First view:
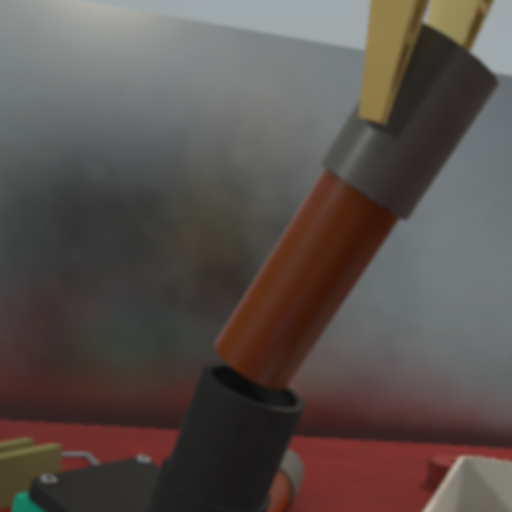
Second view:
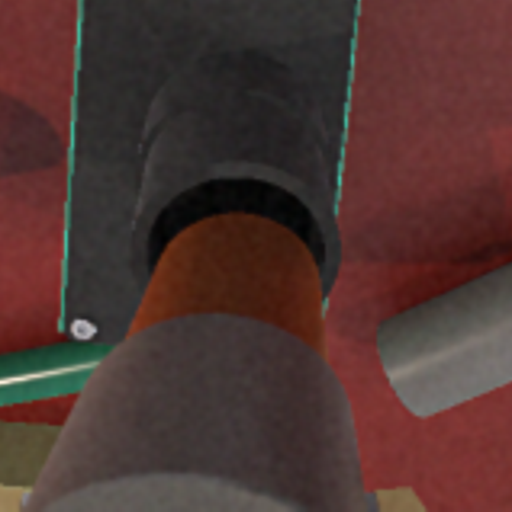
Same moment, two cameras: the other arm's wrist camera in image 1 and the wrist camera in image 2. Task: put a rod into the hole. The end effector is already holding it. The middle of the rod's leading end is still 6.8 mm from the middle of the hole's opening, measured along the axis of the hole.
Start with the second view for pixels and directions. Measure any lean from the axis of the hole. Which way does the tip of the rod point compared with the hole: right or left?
Right
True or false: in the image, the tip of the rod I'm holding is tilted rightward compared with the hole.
True
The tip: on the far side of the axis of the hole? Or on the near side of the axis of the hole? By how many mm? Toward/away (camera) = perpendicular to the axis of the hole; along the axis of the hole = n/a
4 mm to the far side
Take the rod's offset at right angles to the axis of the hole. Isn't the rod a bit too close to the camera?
No
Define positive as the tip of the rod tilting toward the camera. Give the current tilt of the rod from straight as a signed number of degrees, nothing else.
-11
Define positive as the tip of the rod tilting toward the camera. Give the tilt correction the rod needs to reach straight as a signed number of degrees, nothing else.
11
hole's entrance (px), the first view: (254,386)
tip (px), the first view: (251,364)
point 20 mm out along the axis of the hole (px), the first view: (274,336)
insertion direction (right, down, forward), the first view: [-0.37, 0.89, 0.26]
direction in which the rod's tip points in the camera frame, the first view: [-0.54, 0.79, 0.28]
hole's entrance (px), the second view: (235,255)
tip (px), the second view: (236,290)
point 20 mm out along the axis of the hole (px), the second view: (235,301)
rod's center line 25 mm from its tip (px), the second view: (231,328)
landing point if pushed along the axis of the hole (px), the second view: (236,274)
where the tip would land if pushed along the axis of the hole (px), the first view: (245,380)
